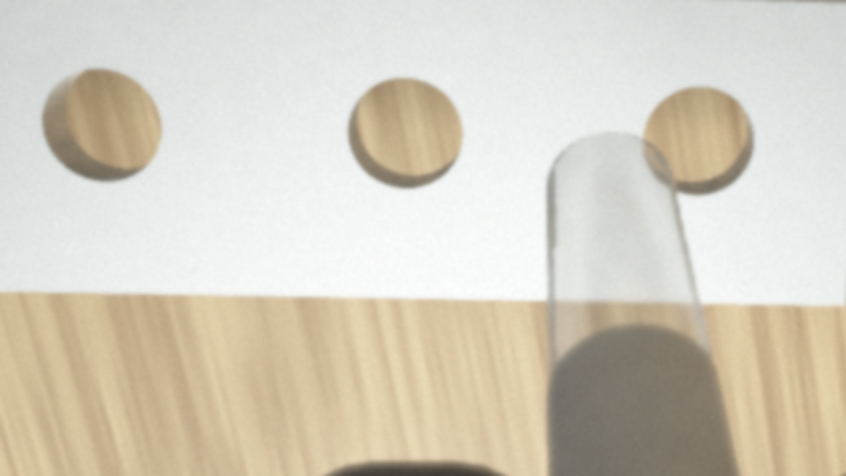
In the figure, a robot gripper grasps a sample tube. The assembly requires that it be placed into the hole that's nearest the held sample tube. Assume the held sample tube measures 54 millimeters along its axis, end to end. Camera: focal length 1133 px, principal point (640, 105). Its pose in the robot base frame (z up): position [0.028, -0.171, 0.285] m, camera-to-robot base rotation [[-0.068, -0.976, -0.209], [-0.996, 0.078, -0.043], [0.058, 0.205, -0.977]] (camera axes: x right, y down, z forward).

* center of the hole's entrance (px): (698, 141)
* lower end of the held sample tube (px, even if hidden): (609, 183)
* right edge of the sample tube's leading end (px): (666, 181)
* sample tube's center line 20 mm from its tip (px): (626, 332)
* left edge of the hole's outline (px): (642, 142)
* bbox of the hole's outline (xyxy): [642, 86, 754, 195]
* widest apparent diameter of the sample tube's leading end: 115 px
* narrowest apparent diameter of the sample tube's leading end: 100 px
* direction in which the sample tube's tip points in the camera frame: [-0.08, -0.43, 0.90]
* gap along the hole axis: 2.5 cm
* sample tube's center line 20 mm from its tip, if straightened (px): (618, 267)
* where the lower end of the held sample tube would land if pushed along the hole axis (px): (602, 118)

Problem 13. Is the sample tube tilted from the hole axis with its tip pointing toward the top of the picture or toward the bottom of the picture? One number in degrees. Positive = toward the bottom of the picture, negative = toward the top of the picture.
-14

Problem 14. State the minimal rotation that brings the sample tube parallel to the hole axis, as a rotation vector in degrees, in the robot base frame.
[-1, 14, 0]

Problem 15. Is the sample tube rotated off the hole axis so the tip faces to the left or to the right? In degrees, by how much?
1° left

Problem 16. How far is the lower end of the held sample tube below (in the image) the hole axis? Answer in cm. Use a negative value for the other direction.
-0.3

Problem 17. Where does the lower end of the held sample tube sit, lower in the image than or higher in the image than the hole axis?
higher

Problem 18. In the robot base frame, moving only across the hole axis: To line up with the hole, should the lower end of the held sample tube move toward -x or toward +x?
-x

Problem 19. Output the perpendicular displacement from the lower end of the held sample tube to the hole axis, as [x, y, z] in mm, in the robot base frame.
[-3.3, -9.8, 0.0]
